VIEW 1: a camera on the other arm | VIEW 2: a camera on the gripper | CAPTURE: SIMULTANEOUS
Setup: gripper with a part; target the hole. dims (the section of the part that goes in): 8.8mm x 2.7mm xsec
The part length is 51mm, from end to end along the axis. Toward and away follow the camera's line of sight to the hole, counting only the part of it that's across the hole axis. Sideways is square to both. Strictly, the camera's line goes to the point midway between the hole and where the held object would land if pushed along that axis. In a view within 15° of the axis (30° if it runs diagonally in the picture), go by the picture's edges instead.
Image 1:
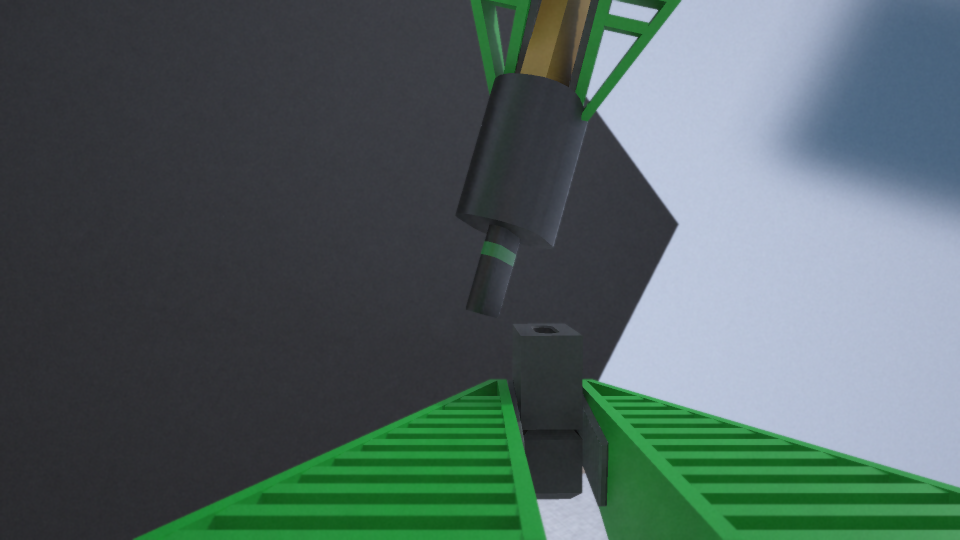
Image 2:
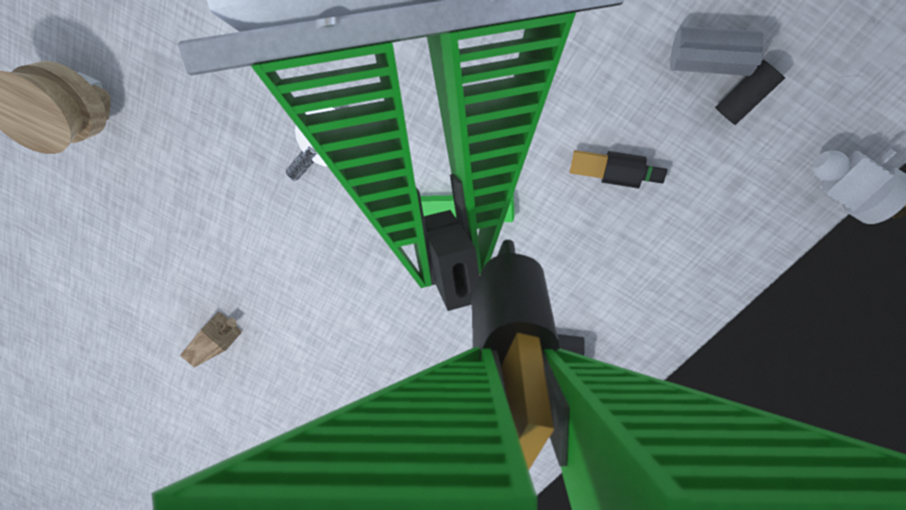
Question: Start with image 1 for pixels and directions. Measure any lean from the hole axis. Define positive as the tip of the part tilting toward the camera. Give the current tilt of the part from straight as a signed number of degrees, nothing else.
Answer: 6
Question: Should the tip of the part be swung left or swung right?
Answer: It should be swung right.
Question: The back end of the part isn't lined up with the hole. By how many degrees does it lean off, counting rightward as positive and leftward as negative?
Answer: +16°
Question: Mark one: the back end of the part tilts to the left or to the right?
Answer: right
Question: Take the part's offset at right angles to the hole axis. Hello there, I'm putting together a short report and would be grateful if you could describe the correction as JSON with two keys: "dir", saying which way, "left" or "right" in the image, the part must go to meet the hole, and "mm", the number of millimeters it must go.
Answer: {"dir": "right", "mm": 9}
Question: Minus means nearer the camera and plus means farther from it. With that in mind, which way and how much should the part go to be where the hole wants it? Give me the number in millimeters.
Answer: +6 mm
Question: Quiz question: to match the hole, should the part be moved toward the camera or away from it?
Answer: Away from it
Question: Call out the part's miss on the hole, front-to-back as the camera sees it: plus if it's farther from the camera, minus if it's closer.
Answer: -6 mm
